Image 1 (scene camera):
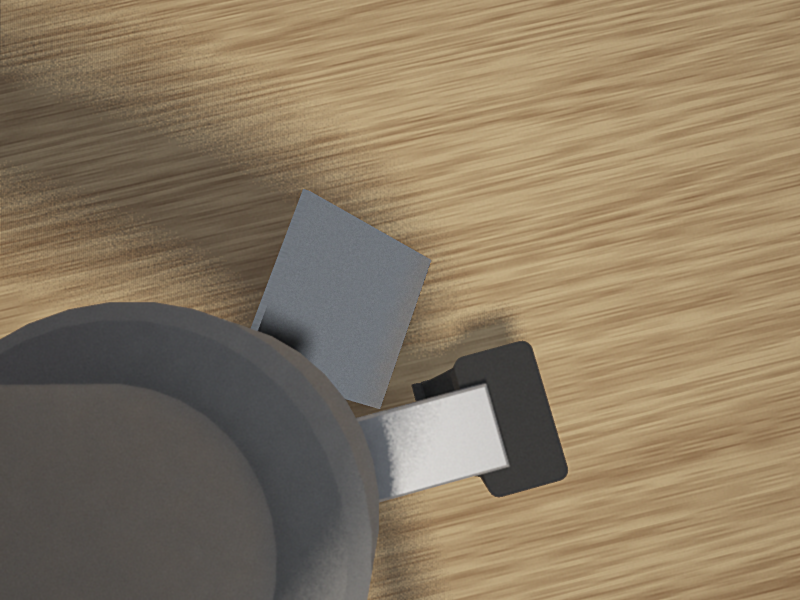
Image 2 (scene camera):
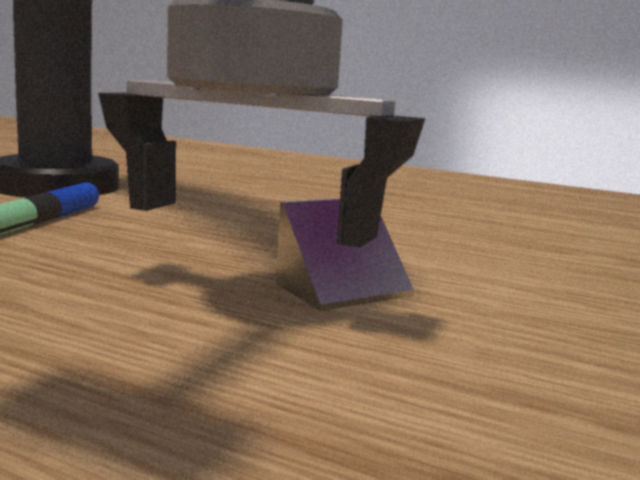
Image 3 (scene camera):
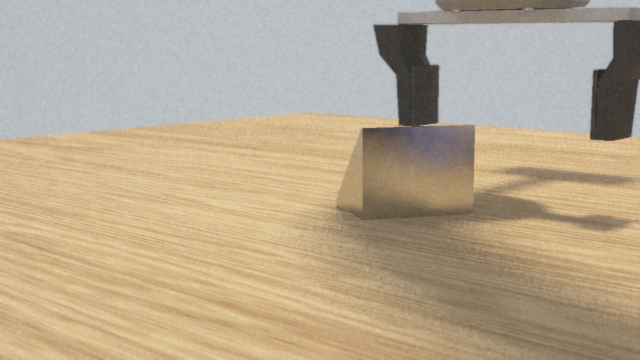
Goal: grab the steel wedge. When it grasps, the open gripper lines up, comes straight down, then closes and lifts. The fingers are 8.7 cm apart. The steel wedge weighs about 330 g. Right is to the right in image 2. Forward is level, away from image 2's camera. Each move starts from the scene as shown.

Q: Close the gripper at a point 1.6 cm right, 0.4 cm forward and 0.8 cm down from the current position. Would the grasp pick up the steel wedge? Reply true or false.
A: false

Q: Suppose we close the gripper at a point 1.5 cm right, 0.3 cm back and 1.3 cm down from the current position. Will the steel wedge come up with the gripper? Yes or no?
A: No

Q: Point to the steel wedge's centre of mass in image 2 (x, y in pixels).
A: [339, 258]

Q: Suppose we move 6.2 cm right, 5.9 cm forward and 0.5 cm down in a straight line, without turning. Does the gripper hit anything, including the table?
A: No.
